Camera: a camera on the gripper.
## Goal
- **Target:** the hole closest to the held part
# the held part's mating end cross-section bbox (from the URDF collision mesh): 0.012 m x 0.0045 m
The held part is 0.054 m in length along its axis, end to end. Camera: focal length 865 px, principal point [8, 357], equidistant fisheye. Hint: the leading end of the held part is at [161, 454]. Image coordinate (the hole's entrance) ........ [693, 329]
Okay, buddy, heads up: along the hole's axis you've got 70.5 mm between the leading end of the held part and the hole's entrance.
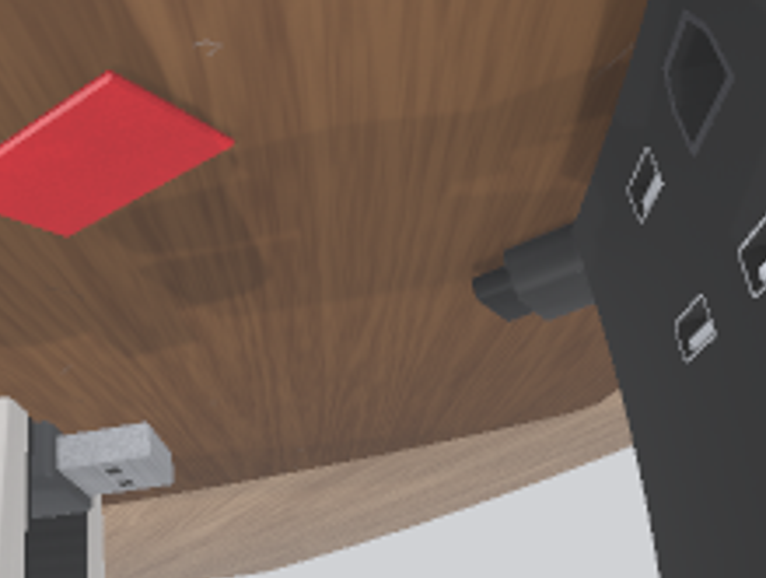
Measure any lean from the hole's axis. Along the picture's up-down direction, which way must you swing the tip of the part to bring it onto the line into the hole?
Upward

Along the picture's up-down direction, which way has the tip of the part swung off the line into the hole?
Downward

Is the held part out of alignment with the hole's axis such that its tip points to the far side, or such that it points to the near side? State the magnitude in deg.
Far side, 1°

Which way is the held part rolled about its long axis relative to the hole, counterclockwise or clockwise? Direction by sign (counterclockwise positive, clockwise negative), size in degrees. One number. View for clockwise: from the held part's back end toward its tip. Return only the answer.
10

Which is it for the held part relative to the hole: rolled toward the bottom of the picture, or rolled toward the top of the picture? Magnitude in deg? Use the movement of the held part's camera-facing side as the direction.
Up, 10°

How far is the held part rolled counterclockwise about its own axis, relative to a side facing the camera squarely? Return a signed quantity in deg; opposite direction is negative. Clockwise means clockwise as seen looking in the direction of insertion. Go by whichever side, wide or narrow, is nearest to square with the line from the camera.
21

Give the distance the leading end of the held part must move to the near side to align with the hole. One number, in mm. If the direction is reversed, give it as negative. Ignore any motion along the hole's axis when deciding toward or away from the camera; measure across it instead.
-1

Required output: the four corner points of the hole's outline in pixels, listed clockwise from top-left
[702, 295], [714, 334], [685, 360], [675, 325]

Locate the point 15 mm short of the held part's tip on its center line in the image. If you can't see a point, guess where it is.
[51, 470]

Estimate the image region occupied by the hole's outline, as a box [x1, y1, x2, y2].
[675, 295, 714, 360]

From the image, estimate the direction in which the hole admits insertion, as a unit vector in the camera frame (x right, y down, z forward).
[0.90, -0.23, -0.38]

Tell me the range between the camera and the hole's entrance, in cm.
11.7 cm

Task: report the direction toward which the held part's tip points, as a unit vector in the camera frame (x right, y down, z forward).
[0.91, -0.18, -0.37]

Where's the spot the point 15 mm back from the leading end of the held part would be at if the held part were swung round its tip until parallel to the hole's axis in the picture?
[53, 475]

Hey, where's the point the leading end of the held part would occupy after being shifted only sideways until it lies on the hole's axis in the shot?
[164, 455]

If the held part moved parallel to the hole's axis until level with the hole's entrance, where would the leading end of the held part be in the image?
[697, 326]
